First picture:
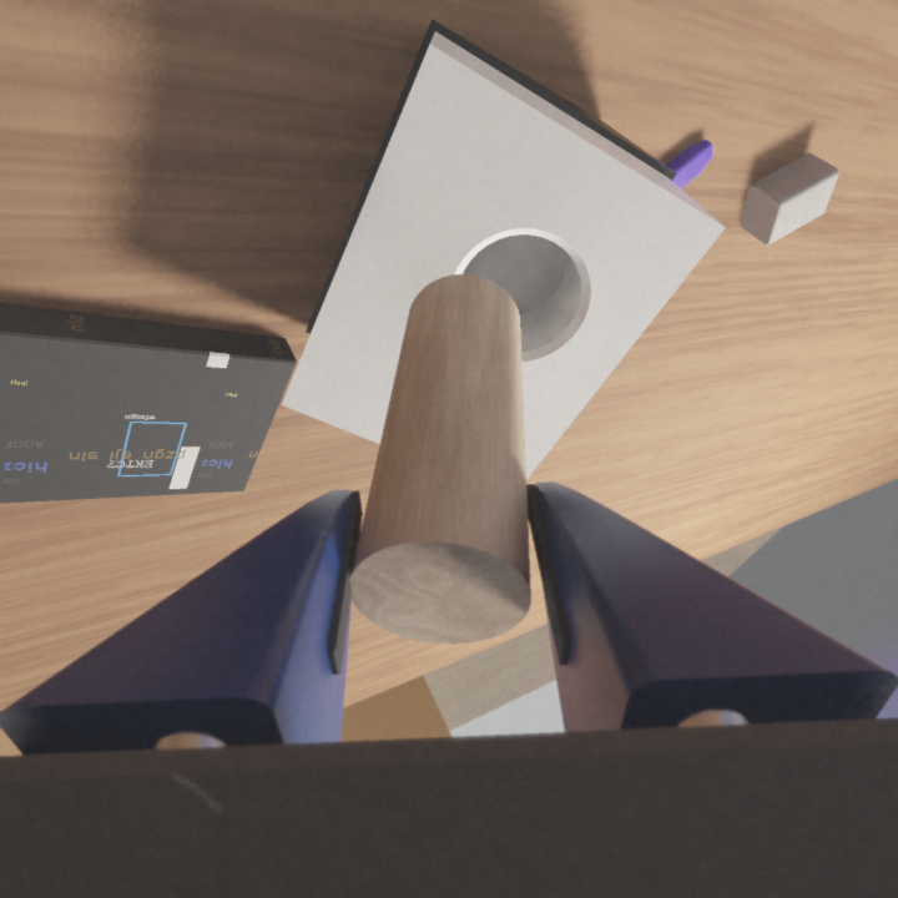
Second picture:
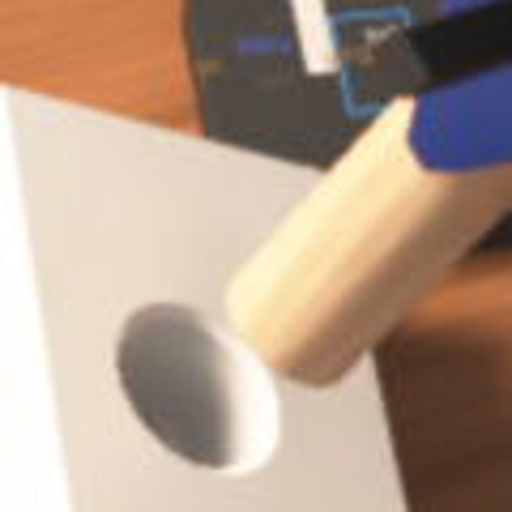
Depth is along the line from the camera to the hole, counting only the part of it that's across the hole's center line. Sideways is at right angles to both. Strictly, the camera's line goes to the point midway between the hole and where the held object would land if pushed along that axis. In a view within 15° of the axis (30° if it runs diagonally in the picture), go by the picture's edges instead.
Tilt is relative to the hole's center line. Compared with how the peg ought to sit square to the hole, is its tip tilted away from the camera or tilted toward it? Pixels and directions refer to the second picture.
Toward it

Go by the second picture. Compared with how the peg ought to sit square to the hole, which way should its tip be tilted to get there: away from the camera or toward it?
Away from the camera

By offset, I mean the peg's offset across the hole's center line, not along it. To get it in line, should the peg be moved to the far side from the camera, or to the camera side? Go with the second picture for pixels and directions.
To the camera side, 13 mm.

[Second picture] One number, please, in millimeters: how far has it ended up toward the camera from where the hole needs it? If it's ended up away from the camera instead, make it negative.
-13 mm

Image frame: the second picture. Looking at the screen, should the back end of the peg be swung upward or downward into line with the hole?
downward

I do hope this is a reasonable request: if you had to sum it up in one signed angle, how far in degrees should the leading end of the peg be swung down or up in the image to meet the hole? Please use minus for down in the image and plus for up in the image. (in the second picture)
+5°
